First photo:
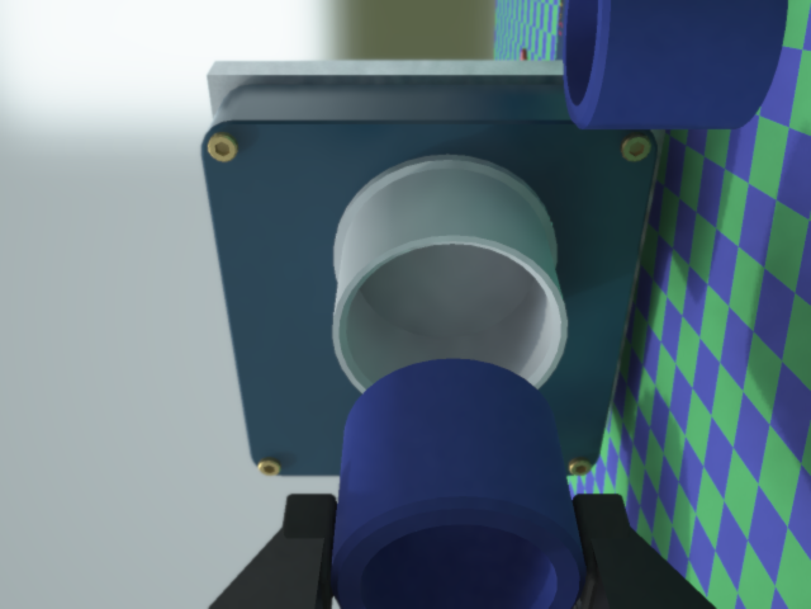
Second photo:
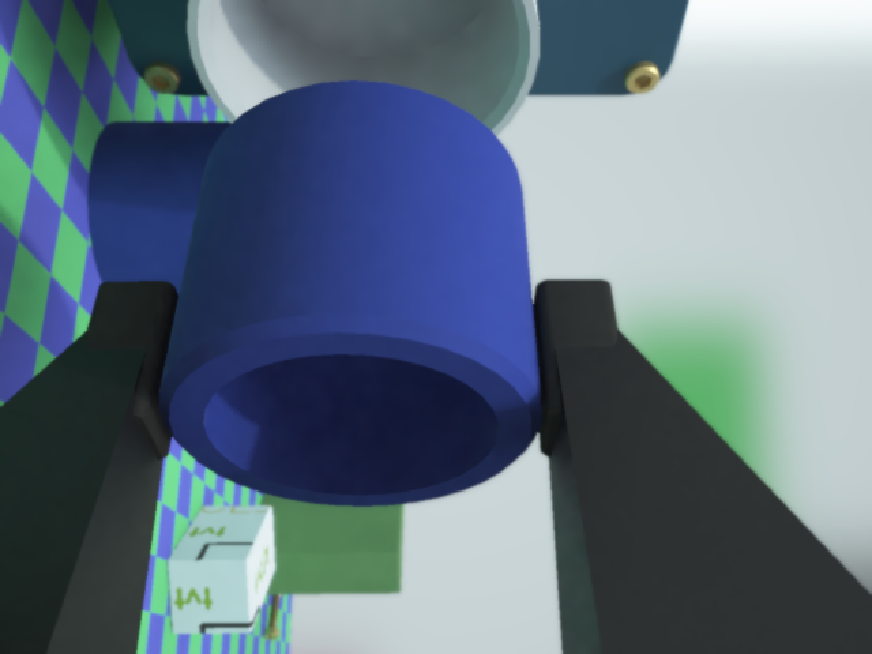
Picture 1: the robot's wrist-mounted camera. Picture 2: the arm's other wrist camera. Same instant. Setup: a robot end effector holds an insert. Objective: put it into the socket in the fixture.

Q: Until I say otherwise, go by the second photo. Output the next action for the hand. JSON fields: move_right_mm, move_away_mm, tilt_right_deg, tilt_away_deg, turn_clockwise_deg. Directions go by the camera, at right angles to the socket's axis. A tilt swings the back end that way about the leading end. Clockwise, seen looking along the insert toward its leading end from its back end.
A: {"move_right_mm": -0.9, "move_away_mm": 0.8, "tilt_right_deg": 0, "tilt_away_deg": 0, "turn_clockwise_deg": 0}
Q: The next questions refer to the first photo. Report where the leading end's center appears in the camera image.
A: [450, 441]
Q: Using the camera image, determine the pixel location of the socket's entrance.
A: [449, 336]
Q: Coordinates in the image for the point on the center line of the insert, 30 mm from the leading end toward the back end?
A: [458, 589]
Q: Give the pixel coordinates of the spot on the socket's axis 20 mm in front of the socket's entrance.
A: [453, 403]
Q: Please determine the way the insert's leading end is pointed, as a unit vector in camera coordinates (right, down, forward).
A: [0.00, -0.58, 0.81]
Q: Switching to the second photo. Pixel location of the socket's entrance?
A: [365, 56]
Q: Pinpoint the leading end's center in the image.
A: [365, 208]
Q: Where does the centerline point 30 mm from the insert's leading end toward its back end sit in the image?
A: [353, 434]
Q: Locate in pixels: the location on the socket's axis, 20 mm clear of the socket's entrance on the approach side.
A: [359, 159]
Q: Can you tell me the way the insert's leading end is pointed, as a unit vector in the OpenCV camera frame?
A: [-0.01, -0.82, 0.57]
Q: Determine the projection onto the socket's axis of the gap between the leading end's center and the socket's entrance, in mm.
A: 29 mm
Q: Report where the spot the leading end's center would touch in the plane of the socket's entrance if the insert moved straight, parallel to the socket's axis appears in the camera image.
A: [373, 52]
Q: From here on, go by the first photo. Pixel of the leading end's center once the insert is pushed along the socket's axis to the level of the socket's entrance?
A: [444, 339]
